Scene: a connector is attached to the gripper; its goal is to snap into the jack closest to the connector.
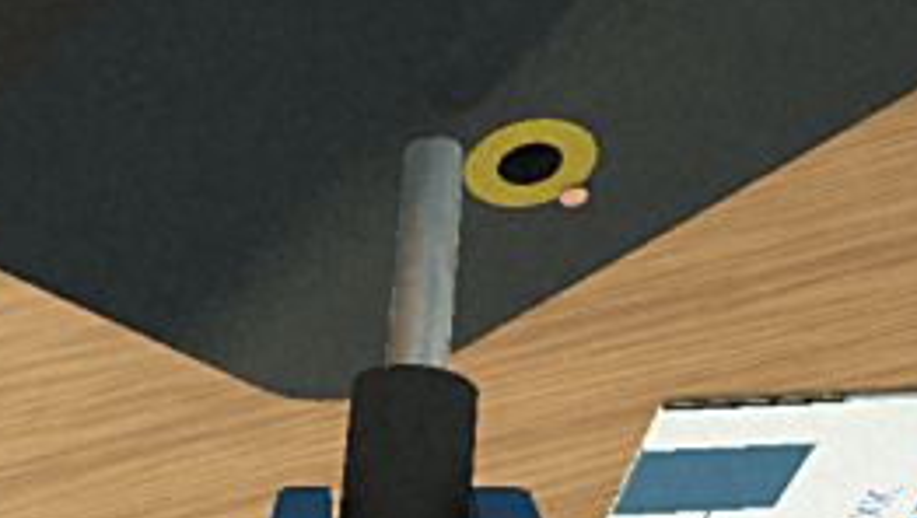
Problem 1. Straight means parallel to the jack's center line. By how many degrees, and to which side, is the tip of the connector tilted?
13° to the right

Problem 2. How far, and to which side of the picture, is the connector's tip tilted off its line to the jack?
13° to the right

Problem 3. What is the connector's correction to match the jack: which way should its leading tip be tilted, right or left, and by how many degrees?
Left, 13 degrees

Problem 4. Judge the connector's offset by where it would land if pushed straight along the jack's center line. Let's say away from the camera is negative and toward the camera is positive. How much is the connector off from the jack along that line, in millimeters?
+7 mm

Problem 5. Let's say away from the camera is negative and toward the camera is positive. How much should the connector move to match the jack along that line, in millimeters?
-7 mm

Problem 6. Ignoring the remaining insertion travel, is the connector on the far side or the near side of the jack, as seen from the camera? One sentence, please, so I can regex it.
It is on the near side.

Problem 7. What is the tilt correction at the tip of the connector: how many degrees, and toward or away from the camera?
7° away from the camera

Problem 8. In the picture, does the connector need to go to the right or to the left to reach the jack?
It needs to go to the right.

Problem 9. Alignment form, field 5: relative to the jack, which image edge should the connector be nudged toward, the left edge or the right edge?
Right edge

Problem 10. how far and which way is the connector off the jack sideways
6 mm left
